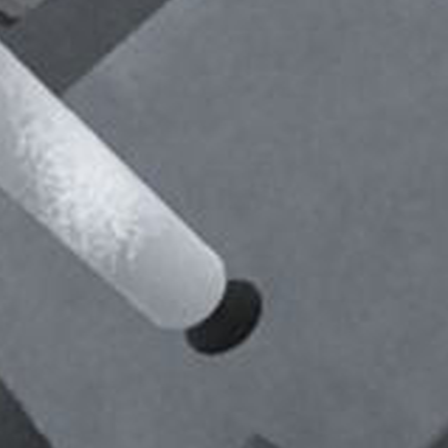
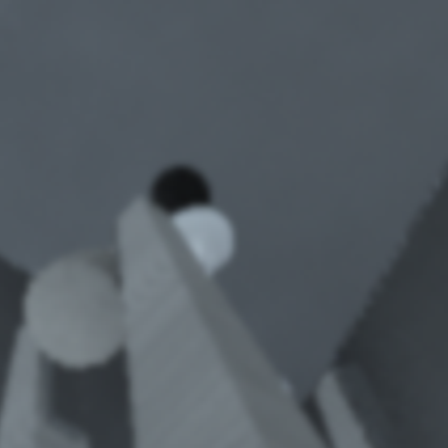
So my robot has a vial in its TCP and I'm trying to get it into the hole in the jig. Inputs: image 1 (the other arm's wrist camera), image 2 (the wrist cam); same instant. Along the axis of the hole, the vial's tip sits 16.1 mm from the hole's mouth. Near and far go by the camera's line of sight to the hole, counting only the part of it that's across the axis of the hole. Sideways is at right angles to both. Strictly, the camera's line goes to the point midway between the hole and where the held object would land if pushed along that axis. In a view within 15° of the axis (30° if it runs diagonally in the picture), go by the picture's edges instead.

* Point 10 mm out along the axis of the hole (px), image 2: (165, 201)
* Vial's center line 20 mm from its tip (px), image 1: (89, 199)
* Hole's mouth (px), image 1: (223, 316)
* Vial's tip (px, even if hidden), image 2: (202, 239)
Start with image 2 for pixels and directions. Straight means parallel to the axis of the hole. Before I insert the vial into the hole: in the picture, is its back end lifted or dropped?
Dropped
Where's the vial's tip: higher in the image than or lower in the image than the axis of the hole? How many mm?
5.3 mm lower
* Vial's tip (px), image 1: (189, 292)
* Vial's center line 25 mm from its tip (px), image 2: (156, 266)
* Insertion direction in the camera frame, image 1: [0.40, 0.60, 0.70]
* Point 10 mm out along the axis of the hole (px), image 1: (184, 273)
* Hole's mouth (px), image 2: (180, 196)
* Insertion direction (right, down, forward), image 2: [0.35, -0.07, 0.93]
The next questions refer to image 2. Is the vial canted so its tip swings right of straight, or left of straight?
Right
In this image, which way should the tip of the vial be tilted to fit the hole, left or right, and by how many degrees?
Left, 2 degrees
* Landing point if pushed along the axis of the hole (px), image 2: (224, 229)
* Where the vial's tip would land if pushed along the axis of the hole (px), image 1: (254, 363)
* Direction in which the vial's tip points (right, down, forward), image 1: [0.44, 0.57, 0.70]
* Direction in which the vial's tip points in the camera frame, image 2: [0.38, -0.11, 0.92]
